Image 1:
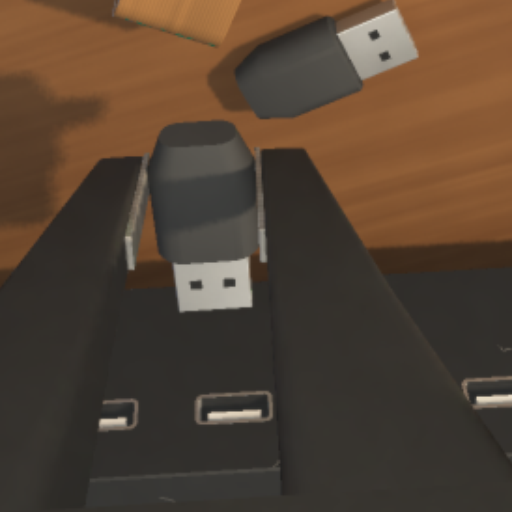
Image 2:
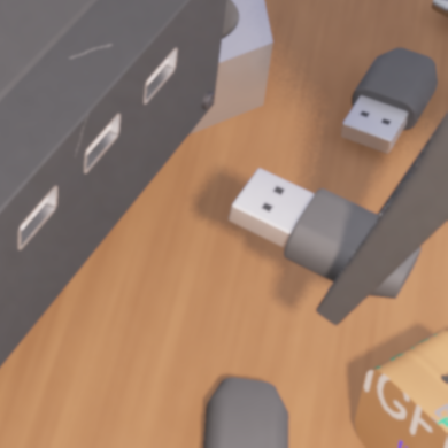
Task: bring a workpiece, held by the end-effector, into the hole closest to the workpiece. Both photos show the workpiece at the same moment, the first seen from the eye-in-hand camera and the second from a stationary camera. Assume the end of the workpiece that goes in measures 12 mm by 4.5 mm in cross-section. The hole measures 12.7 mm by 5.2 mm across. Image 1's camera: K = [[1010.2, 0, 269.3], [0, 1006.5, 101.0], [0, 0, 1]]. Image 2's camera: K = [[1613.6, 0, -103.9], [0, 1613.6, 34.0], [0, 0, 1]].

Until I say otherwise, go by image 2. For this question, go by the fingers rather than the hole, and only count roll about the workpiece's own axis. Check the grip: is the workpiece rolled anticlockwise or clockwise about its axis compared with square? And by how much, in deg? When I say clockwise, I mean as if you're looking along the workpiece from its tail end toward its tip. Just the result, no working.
0°

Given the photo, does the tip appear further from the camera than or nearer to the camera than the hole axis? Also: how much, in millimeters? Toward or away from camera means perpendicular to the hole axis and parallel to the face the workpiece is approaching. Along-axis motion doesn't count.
0 mm

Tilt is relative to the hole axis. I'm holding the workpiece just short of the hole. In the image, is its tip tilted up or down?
Up

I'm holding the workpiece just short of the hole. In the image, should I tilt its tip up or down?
Down

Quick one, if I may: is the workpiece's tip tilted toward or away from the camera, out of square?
Toward

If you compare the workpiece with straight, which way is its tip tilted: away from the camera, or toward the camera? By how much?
Toward the camera, 4 degrees
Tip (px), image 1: (215, 300)
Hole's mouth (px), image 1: (234, 407)
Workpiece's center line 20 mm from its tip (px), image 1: (205, 204)
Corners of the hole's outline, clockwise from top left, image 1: (199, 398), (268, 393), (269, 417), (199, 421)
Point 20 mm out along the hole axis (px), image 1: (227, 335)
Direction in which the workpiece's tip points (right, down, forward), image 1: [0.05, 0.85, 0.52]
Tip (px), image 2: (243, 193)
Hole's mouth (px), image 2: (102, 143)
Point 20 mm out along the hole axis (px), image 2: (193, 181)
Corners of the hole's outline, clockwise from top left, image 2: (118, 115), (117, 134), (85, 171), (86, 151)
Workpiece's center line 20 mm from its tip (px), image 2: (341, 241)
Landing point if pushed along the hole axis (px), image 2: (105, 135)
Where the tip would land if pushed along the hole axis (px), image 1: (226, 412)

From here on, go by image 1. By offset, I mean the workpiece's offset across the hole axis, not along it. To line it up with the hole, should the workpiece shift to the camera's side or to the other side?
the other side
